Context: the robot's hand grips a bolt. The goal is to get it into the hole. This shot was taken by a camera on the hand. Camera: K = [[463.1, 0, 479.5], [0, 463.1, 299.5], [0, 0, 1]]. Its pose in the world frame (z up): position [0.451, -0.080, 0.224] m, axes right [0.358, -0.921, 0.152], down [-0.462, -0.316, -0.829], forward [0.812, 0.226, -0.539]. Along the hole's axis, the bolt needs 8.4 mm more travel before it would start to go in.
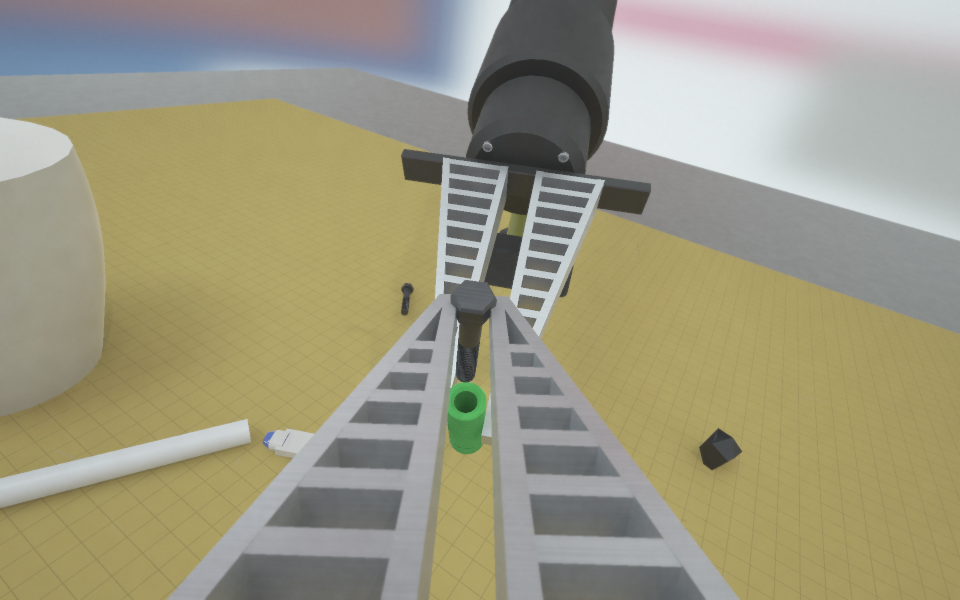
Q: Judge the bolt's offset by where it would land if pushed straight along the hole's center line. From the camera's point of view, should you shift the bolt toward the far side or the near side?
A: The near side
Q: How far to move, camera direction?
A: 4.5 mm toward the camera.
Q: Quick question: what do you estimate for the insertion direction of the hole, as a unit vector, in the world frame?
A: [0.37, 0.00, -0.93]
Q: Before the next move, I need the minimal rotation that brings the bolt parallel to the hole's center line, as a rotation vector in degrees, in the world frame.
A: [-3, -1, -1]
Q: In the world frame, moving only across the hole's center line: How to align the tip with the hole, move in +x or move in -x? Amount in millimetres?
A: 3.8 mm -x
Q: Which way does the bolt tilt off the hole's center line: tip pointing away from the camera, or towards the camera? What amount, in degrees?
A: 0 deg
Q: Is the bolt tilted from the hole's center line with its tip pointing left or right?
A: left
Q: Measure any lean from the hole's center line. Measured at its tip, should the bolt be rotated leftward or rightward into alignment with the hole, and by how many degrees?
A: Rightward, 4°
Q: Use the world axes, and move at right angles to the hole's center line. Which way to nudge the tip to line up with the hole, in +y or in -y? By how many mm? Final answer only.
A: 1.8 mm -y
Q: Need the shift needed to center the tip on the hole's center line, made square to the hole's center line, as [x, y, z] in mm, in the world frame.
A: [-3.8, -1.8, -1.5]
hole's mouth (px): [465, 400]
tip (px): [465, 374]
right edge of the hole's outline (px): [477, 399]
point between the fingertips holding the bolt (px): [473, 309]
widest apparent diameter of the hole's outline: 24 px
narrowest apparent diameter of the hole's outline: 22 px
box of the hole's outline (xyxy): [453, 389, 477, 411]
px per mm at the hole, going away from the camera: 3.0
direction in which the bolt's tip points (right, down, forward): [-0.08, 0.60, 0.80]
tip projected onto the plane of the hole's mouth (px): [465, 386]
